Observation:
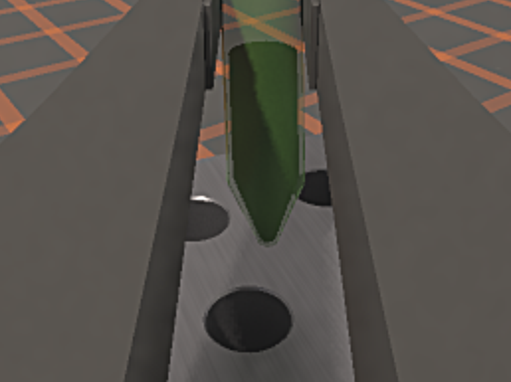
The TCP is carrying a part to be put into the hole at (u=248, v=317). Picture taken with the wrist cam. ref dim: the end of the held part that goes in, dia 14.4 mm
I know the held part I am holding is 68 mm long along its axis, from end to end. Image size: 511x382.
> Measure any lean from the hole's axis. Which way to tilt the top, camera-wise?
Toward the camera.
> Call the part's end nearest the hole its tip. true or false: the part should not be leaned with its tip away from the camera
false
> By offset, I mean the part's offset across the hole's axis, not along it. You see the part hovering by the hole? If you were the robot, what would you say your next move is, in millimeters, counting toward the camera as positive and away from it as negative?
+11.4 mm
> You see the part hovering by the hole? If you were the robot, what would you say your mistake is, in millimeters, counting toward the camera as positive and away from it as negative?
-11.4 mm
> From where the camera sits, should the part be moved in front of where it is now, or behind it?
in front
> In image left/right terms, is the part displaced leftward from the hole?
No
